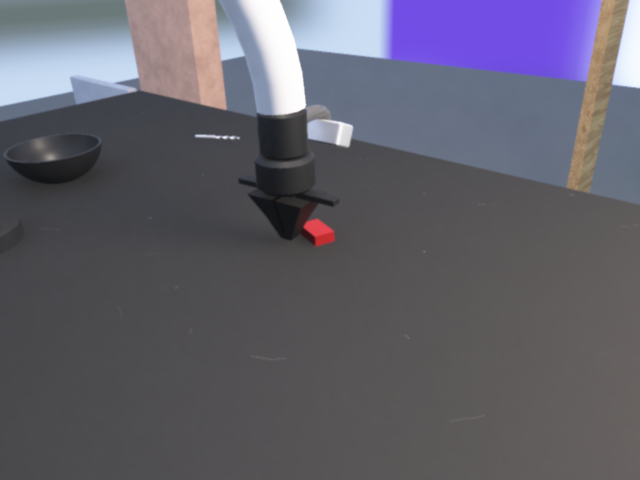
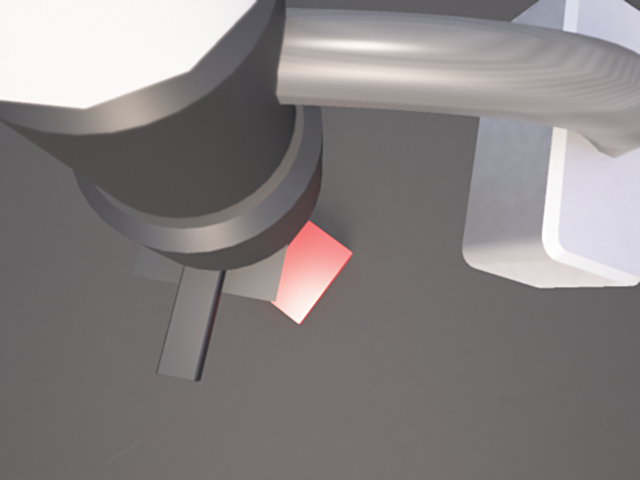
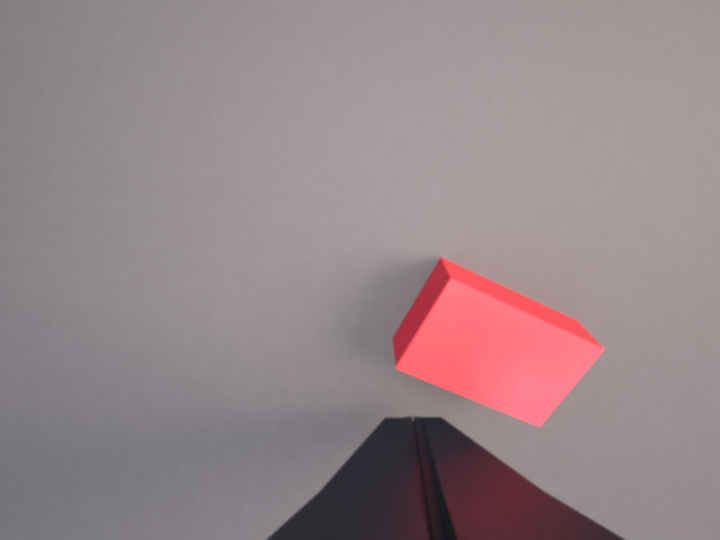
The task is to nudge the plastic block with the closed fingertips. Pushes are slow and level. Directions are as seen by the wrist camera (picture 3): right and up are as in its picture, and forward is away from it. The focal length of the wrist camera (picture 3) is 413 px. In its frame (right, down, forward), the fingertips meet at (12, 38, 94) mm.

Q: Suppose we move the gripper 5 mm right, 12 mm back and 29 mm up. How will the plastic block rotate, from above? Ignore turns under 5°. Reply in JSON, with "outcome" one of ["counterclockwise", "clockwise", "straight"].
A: {"outcome": "clockwise"}

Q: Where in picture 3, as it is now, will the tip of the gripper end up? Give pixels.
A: (443, 313)

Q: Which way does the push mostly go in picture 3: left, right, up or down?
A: up

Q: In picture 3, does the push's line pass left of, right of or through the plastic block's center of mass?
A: Left of it
